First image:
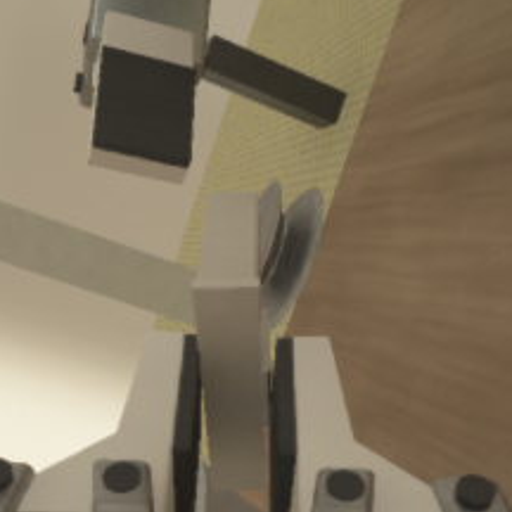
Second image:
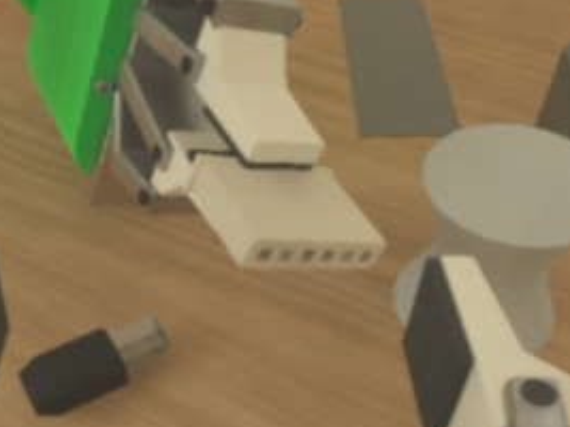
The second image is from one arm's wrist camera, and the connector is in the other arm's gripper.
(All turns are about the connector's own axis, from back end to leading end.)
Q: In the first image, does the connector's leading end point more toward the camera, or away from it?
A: Away
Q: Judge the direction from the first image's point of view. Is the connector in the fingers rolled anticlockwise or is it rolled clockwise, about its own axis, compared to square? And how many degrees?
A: 4° anticlockwise
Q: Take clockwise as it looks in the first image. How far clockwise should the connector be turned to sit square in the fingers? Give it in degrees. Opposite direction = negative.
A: +4
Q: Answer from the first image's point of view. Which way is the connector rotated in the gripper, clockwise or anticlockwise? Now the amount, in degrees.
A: 4° anticlockwise
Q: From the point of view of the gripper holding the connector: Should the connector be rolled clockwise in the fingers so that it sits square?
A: Yes
